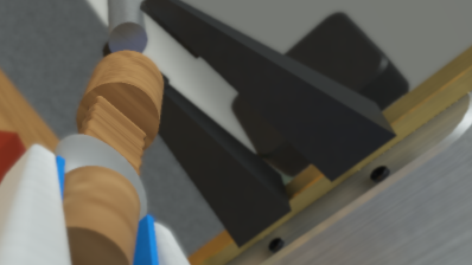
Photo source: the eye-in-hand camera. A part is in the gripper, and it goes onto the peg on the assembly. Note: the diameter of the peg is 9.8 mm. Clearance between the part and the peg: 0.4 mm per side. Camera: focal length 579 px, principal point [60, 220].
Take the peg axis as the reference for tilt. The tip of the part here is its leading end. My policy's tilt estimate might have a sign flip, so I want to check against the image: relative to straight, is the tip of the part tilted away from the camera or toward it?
The tip is tilted away from the camera.
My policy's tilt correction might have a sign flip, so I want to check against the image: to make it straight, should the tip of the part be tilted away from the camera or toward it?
The tip should be tilted toward the camera.
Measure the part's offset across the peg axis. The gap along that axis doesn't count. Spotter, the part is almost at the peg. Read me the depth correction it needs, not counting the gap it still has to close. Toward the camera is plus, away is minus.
+0.9 mm
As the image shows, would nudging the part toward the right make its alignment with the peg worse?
No
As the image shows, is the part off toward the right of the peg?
No
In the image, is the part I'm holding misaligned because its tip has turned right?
Yes
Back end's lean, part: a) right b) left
b
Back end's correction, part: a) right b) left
a
